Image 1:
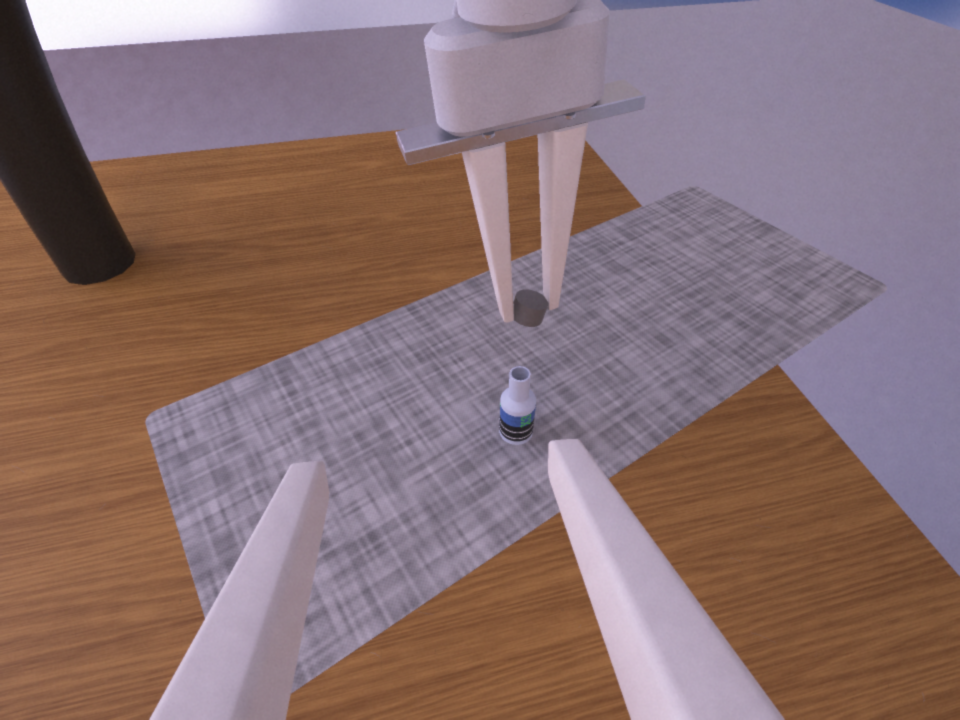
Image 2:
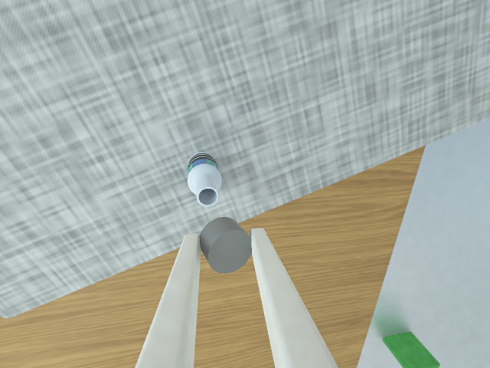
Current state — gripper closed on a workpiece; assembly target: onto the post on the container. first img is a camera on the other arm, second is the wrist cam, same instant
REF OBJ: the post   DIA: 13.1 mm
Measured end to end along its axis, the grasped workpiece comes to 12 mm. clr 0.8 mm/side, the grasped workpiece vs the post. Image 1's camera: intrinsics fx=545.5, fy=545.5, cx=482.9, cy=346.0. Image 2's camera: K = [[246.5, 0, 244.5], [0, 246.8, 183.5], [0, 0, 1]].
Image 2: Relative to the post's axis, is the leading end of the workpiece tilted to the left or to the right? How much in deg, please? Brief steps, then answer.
Leading end at (220, 236)
10 mm back along its center line: (229, 249)
If it were straight, that would be at (223, 251)
The difference has a component of 6.5 px to the right
At about 2.59 px/mm, that's 6.5 / 2.59 = 2.5 mm
Its back end leans asin(2.5 / 10) = 14° that way, so its leading end points to the left
Answer: 14° left
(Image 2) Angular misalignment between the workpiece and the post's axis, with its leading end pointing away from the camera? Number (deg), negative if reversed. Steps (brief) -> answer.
Leading end at (220, 236)
10 mm back along its center line: (229, 249)
If it were straight, that would be at (223, 251)
The difference has a component of 0.2 px nearer to the camera
At about 2.09 px/mm, that's 0.2 / 2.09 = 0.1 mm
Its back end leans asin(0.1 / 10) = 1° that way, so its leading end points further from the camera
Answer: 1
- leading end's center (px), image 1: (526, 316)
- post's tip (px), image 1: (520, 373)
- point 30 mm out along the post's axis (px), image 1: (522, 338)
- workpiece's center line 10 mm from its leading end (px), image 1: (531, 302)
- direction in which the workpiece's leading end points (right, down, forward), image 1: [-0.23, 0.76, 0.61]
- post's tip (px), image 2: (207, 196)
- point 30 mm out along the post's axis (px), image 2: (212, 223)
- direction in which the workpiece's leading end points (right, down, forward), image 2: [-0.45, -0.31, 0.84]
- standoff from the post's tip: 44.8 mm
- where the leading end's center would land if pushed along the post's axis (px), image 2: (210, 193)
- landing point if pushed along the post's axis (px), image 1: (522, 370)
